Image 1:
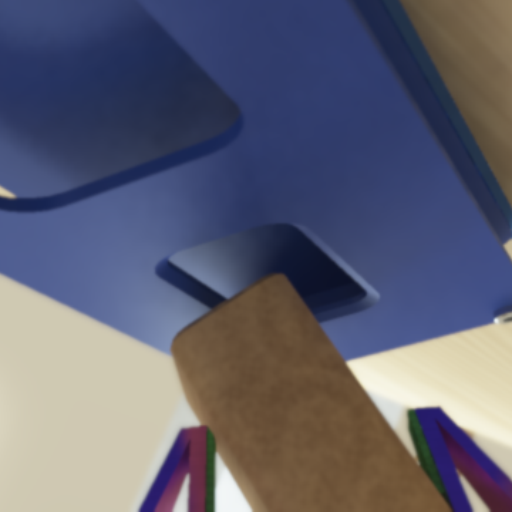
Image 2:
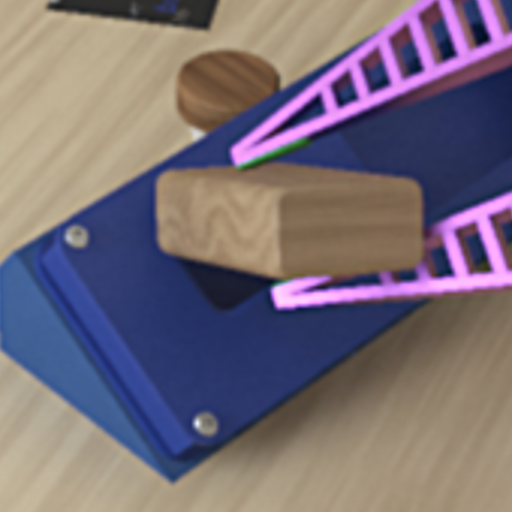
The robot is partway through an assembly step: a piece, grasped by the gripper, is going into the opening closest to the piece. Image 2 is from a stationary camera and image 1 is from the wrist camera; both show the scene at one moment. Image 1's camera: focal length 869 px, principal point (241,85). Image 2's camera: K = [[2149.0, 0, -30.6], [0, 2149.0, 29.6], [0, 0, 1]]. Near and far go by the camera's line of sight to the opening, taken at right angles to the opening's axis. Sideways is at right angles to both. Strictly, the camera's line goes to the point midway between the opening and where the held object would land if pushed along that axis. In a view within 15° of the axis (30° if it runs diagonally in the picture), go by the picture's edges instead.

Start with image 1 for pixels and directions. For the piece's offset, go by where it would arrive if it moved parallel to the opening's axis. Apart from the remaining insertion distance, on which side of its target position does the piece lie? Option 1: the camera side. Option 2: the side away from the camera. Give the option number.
2
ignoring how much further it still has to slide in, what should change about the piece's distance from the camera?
make it closer
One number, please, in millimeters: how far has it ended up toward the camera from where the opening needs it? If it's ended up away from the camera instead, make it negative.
-7.9 mm
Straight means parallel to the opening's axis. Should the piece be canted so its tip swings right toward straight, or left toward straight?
Right
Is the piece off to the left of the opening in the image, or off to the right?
It's off to the left.
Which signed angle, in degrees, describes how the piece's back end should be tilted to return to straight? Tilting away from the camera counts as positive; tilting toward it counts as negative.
-3°
